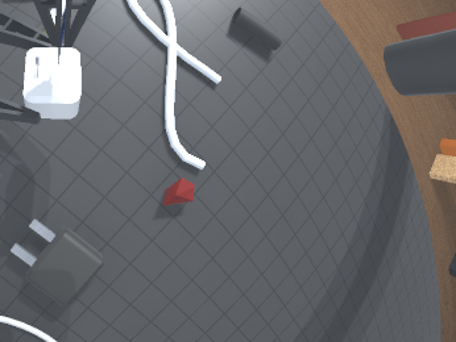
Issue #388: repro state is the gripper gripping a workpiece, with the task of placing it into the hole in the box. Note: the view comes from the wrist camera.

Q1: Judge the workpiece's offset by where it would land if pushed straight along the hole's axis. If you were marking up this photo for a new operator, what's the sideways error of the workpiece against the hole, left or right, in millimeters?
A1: Right, 10 mm
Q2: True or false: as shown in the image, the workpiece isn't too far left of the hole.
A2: True
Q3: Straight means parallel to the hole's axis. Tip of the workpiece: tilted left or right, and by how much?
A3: Left by 4°
